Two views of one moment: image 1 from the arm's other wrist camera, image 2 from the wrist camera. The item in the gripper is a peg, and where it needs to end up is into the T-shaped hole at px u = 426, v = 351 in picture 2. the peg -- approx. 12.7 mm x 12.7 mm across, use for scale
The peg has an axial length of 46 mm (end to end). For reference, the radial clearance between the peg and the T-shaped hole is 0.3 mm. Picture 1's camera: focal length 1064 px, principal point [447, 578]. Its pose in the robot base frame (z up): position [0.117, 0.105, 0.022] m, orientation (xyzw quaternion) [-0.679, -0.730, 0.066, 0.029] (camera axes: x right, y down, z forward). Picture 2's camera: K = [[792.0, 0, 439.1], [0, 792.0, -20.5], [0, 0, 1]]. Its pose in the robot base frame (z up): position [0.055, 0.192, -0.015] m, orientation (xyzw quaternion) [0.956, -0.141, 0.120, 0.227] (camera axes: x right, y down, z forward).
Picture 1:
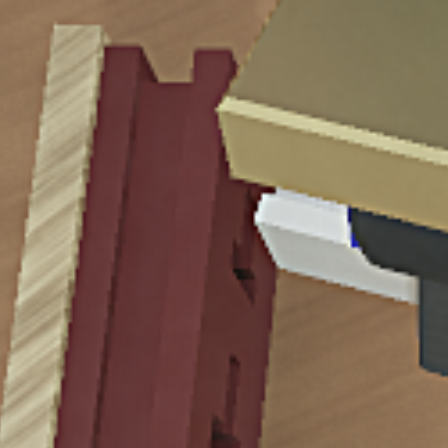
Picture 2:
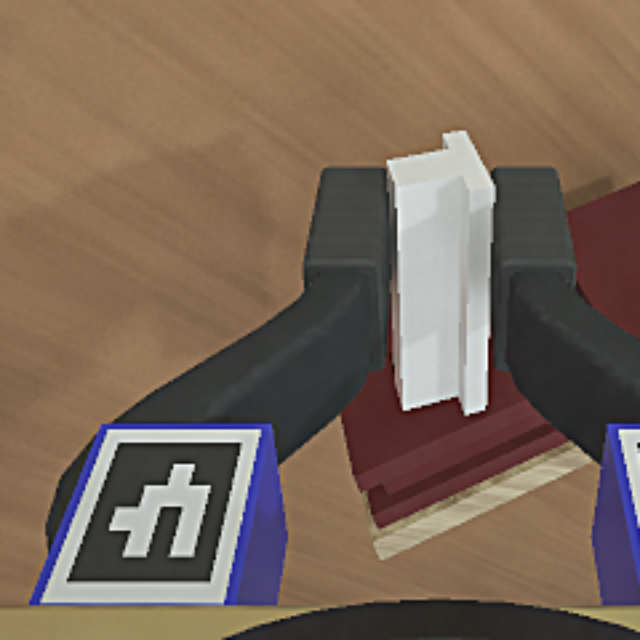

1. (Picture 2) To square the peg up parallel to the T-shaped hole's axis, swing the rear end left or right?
Left

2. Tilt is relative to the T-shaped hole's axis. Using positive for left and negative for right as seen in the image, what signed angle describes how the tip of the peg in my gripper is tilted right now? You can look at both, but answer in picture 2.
12.6°

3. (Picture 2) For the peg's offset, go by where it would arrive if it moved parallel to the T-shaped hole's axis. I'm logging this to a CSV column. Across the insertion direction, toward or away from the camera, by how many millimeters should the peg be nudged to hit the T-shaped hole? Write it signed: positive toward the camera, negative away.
-12

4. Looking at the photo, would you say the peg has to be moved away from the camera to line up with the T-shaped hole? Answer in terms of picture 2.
Yes
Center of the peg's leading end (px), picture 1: [282, 198]
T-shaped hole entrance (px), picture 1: [247, 241]
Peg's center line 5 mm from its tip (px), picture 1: [320, 208]
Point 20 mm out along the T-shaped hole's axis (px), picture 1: [393, 249]
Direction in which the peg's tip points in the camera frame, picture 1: [-0.95, -0.28, 0.11]
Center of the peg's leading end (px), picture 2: [436, 385]
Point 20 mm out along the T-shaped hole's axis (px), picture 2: [399, 277]
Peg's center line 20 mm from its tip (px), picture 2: [436, 297]
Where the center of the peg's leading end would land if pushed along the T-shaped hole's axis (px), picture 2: [445, 412]
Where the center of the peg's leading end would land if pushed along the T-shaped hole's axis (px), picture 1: [224, 195]
